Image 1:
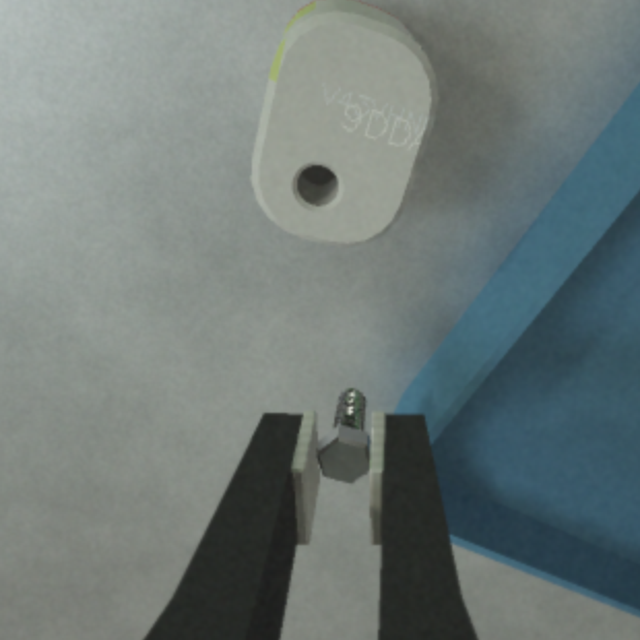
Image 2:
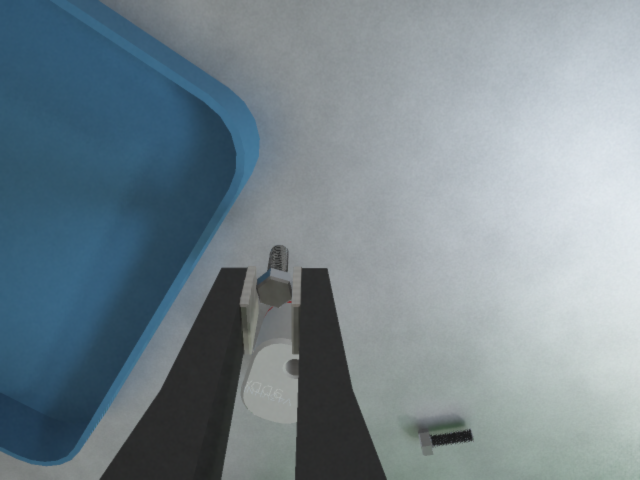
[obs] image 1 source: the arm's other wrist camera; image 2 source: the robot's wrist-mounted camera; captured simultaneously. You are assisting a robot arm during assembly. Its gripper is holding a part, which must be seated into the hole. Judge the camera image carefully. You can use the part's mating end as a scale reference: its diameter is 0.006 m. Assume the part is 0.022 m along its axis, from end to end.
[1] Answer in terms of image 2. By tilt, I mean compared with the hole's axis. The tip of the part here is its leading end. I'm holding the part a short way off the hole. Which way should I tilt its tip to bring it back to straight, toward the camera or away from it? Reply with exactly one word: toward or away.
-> away
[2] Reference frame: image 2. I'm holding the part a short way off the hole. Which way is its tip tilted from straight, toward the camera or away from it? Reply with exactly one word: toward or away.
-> toward
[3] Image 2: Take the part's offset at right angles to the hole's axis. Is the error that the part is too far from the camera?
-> No
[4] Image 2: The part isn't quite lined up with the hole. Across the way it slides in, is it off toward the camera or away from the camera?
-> toward
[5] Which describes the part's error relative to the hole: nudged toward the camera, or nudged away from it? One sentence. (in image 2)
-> It's nudged toward the camera.
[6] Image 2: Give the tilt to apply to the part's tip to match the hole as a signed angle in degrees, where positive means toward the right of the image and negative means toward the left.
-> +6°
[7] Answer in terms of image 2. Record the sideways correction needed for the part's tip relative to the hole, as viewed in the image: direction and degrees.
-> Right, 6°
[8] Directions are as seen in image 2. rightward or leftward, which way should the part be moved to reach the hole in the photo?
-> rightward
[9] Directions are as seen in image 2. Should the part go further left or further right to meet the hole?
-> right
